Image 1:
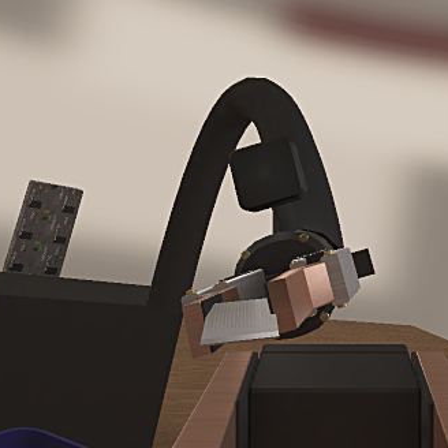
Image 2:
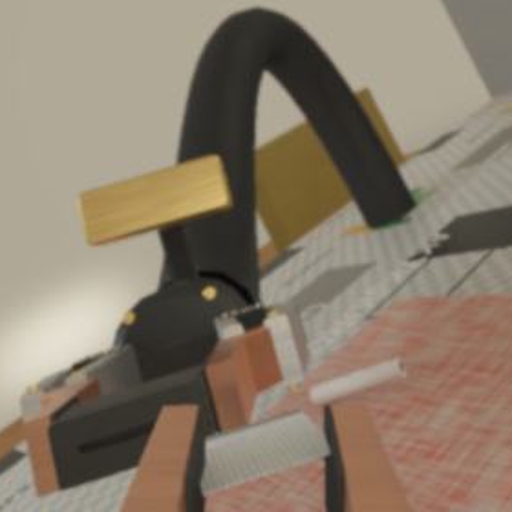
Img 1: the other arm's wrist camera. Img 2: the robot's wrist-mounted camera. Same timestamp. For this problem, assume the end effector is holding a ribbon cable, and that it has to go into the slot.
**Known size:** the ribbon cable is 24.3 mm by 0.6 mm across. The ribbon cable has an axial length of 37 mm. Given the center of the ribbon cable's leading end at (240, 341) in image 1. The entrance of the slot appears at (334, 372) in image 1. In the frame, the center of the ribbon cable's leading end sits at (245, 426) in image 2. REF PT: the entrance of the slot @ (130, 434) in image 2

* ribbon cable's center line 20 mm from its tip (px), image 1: (240, 317)
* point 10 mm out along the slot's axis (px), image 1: (334, 355)
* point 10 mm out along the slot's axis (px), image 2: (122, 446)
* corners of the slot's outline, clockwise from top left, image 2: (78, 446), (180, 414), (182, 422), (80, 455)
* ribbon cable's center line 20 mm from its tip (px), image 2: (259, 447)
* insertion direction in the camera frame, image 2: [-0.01, 0.23, 0.97]
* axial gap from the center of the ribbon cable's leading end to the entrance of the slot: 23 mm
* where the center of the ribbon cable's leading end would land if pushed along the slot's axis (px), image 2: (247, 403)
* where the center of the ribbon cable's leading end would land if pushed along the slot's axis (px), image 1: (224, 376)
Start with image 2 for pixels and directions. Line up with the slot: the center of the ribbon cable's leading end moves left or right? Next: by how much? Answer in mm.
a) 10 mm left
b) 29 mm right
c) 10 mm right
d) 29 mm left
d
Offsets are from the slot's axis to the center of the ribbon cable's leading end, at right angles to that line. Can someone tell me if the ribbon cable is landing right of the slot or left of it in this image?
It's landing right of it.
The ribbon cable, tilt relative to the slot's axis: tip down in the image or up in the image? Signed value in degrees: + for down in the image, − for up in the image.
+3
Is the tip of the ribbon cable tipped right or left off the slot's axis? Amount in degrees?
9° left
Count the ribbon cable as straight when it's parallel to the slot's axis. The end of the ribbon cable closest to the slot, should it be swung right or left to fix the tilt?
It should be swung right.
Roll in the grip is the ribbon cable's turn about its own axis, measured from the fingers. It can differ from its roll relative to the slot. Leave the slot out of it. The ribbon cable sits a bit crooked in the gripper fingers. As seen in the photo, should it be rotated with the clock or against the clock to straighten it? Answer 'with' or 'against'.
with
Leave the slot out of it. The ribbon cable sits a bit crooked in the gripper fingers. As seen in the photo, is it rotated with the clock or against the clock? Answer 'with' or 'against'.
against
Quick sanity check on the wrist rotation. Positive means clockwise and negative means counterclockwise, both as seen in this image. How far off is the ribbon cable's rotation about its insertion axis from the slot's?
3°
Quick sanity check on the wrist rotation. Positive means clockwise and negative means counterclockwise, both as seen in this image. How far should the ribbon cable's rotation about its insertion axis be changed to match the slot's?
-3°
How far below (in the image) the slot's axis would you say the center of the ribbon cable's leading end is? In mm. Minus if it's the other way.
-7
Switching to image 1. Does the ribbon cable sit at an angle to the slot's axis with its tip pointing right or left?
right
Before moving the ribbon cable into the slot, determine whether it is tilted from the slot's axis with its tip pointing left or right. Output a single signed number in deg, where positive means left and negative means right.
-9
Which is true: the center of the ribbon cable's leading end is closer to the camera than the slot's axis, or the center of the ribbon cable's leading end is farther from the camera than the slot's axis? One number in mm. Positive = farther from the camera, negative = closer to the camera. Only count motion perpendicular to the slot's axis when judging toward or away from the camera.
+7
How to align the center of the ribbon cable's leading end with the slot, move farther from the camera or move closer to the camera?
closer
